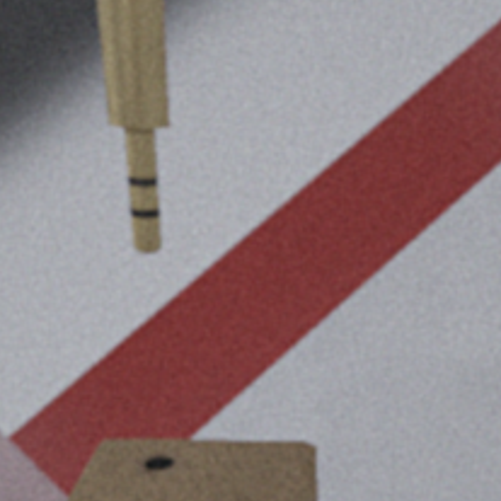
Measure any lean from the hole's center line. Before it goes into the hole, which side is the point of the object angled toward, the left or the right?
It's angled toward the left.

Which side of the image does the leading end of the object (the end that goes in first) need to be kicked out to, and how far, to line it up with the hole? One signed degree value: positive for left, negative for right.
-3°

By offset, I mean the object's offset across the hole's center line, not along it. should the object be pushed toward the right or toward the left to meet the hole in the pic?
toward the left
